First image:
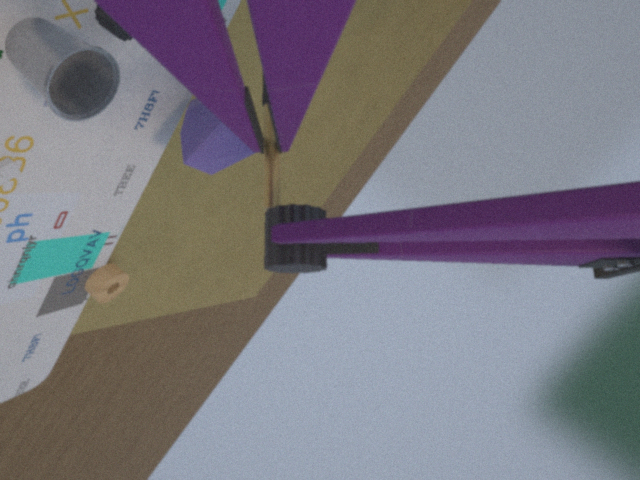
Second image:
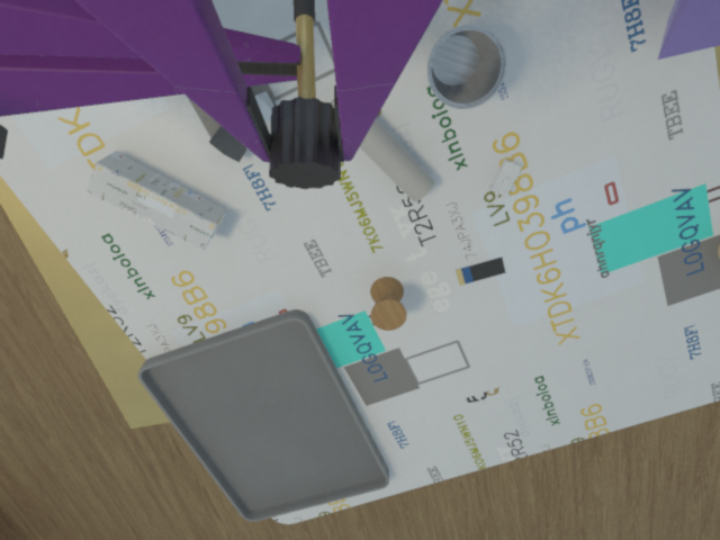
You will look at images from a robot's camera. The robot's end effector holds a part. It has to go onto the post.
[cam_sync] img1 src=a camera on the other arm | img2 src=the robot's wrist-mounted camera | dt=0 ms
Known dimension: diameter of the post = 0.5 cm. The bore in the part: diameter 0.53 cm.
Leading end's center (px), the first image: [295, 212]
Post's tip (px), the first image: [271, 209]
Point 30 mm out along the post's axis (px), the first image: [271, 313]
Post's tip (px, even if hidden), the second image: [307, 124]
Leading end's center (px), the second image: [306, 115]
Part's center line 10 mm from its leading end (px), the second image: [305, 151]
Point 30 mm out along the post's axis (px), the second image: [310, 231]
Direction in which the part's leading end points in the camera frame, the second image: [-0.01, -0.98, 0.21]
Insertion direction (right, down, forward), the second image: [-0.05, -0.98, 0.21]
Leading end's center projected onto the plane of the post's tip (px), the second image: [305, 111]
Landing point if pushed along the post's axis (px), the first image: [295, 208]

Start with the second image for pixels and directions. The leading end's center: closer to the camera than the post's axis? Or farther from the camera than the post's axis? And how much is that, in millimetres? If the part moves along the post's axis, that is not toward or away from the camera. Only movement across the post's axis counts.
7.0 mm closer

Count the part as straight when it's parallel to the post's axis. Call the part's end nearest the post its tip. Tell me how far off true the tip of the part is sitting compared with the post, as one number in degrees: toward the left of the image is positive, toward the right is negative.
-2°

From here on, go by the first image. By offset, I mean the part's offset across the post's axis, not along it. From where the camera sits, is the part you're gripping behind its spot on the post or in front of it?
In front

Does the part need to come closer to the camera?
No.
